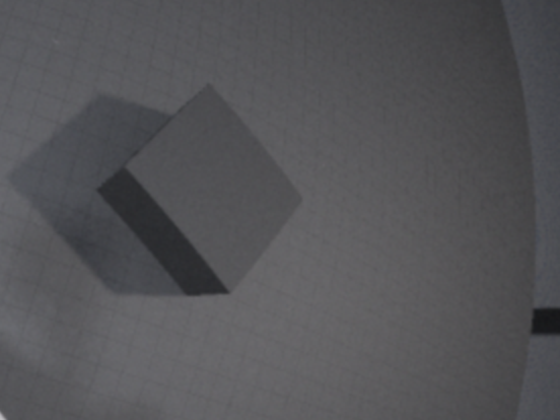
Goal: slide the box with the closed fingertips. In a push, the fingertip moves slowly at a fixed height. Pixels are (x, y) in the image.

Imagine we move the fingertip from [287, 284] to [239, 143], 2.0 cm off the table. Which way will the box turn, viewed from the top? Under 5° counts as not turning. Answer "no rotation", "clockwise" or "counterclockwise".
counterclockwise
